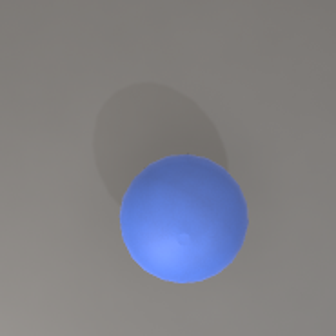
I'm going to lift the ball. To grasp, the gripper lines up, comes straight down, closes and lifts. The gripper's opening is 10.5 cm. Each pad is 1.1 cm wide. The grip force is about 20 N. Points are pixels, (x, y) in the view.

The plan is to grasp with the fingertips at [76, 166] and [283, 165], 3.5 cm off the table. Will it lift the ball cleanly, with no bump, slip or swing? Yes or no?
No
